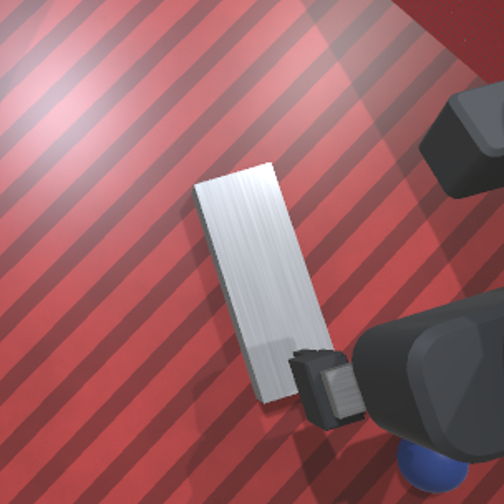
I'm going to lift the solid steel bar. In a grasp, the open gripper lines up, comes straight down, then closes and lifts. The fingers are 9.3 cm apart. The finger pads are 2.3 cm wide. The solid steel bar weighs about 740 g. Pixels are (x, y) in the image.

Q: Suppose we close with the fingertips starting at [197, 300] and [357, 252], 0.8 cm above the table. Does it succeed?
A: Yes
